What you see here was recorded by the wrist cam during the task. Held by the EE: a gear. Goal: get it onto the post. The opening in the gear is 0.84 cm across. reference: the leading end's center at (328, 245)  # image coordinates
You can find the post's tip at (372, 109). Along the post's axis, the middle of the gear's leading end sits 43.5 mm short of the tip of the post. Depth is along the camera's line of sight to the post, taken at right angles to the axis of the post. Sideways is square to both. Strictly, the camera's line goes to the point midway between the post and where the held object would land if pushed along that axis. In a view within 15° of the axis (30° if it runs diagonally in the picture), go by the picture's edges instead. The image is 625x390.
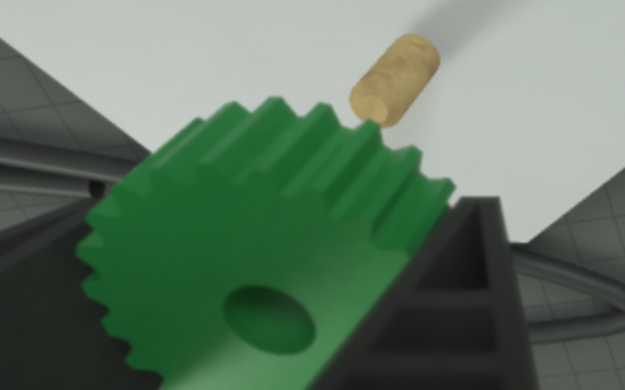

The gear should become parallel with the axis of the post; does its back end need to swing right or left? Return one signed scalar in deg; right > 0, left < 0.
1

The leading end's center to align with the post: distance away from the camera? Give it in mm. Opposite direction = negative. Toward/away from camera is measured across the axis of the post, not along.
11.9

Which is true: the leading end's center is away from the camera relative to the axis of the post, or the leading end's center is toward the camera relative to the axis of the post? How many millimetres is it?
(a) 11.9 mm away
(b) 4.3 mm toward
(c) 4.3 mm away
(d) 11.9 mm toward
d

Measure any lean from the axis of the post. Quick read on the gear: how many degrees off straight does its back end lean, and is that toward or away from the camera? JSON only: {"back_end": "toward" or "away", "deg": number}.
{"back_end": "away", "deg": 2}

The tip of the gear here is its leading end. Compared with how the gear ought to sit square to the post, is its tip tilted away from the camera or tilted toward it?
Toward it

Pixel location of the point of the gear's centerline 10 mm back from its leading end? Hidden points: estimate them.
(284, 303)

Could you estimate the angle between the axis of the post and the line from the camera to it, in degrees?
33 degrees

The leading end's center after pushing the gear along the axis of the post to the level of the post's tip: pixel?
(449, 76)
